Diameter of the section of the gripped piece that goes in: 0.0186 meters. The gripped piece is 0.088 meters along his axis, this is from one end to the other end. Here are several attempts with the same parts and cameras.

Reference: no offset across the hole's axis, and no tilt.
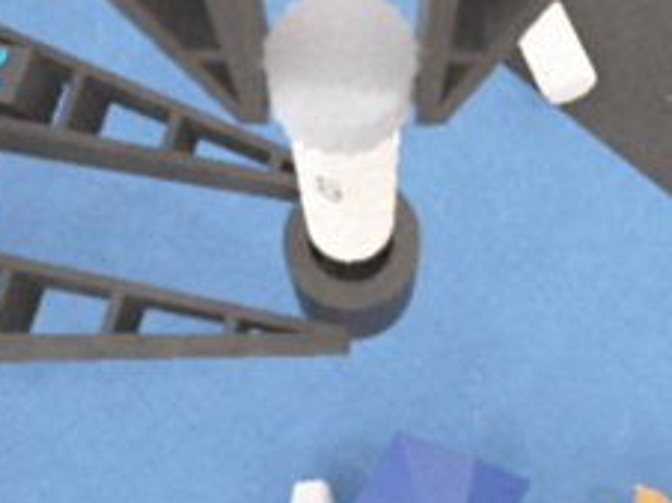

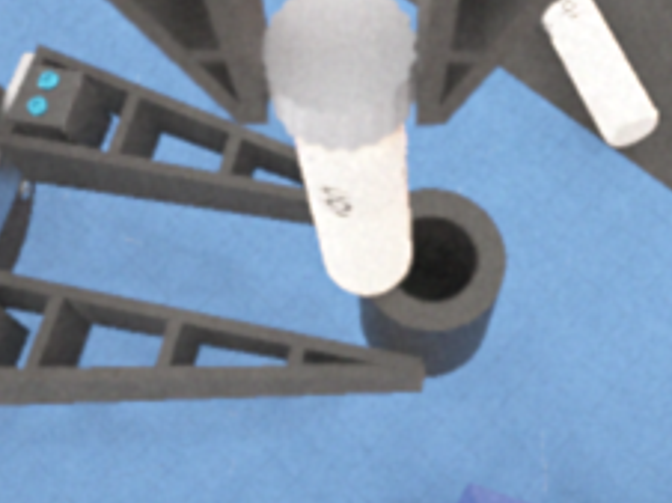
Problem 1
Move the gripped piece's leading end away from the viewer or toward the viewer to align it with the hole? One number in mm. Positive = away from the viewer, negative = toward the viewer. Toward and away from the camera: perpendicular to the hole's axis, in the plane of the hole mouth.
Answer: 1

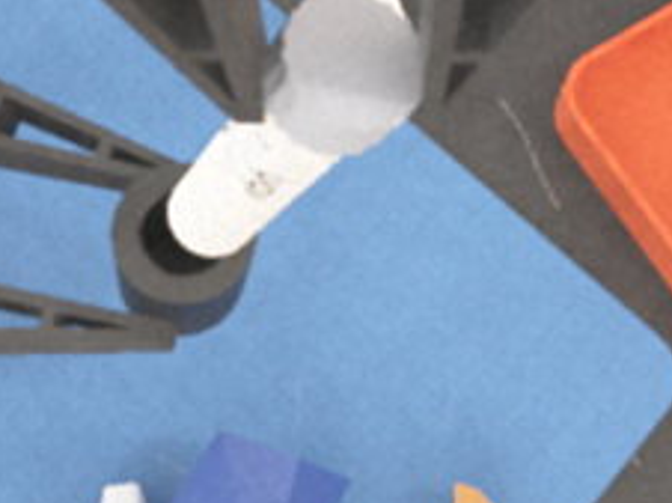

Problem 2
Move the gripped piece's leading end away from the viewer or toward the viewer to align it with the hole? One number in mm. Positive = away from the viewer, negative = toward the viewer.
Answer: -1

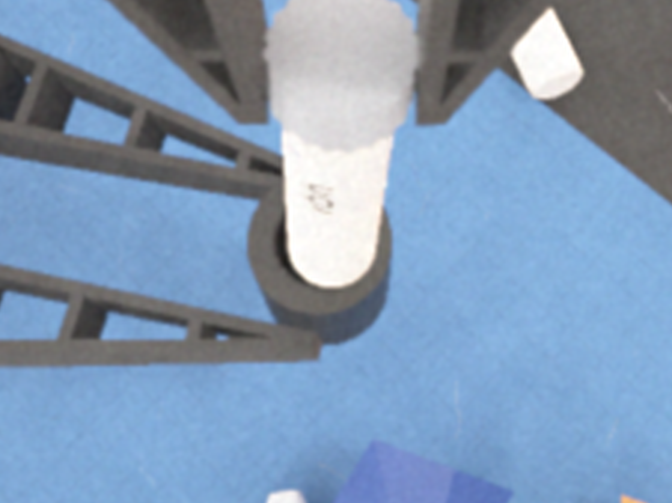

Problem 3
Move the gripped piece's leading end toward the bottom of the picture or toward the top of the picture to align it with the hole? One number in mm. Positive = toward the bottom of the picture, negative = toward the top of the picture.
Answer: -3

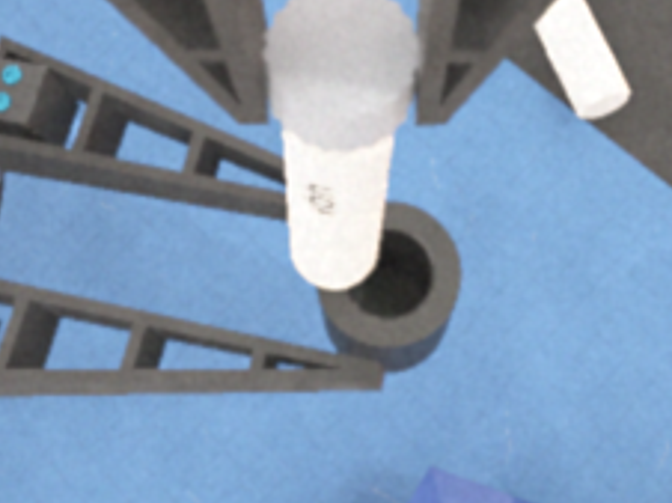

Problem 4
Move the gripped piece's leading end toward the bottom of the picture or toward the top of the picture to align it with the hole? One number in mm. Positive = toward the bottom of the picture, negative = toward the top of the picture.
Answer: 4

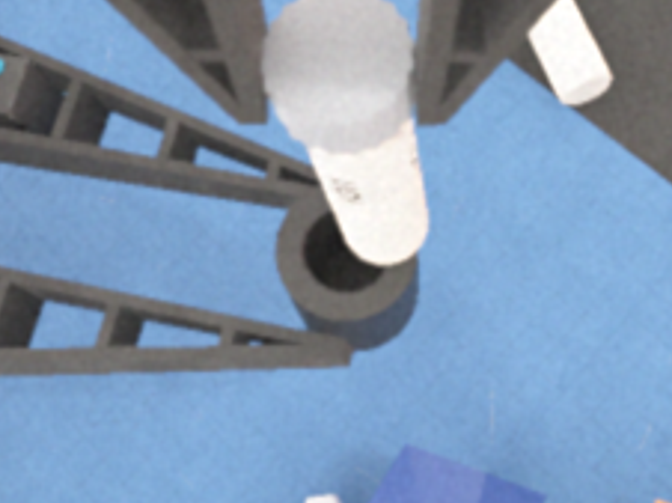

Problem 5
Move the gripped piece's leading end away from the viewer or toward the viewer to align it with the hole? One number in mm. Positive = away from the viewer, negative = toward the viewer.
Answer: -1

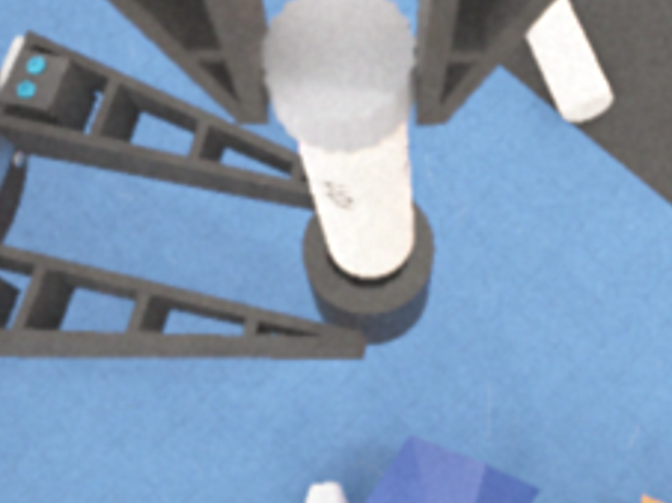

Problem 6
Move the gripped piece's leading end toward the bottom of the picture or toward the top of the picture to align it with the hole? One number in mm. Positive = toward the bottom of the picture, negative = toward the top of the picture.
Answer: -5

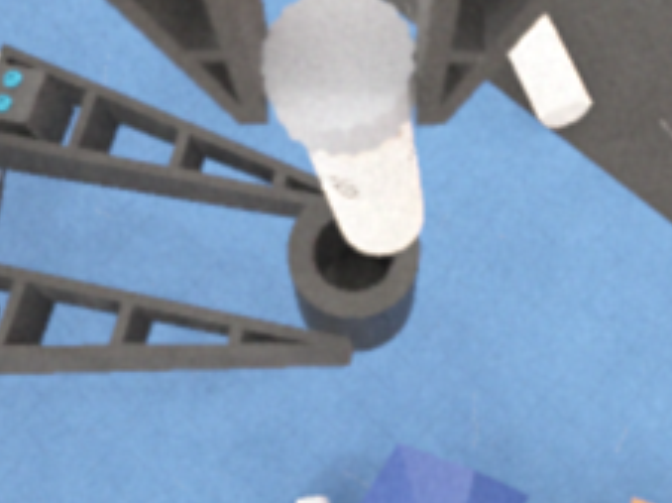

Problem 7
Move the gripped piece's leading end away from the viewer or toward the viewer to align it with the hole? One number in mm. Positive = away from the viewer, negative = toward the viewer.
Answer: 0
